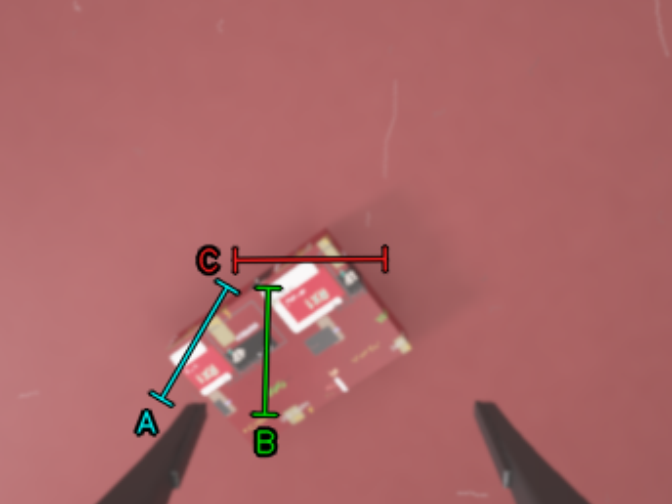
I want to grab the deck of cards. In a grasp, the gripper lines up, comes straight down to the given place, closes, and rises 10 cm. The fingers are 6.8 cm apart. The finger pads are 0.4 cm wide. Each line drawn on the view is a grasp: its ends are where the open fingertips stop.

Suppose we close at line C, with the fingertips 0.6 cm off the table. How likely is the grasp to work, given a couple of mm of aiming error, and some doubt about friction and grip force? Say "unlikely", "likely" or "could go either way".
unlikely
